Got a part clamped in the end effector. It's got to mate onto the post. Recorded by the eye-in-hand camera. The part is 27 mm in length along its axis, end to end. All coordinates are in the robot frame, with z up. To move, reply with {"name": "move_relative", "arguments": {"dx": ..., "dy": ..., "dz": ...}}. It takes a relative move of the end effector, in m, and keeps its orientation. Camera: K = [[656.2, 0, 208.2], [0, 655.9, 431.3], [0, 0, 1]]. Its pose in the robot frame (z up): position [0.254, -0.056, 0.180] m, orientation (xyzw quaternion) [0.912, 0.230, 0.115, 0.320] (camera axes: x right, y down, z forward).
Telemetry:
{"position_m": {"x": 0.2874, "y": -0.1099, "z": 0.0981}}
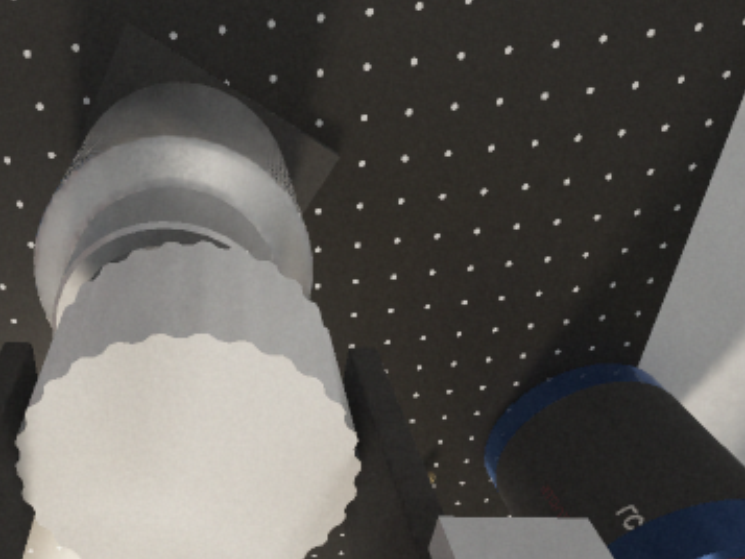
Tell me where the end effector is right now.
{"x": 0.2874, "y": -0.1099, "z": 0.0981}
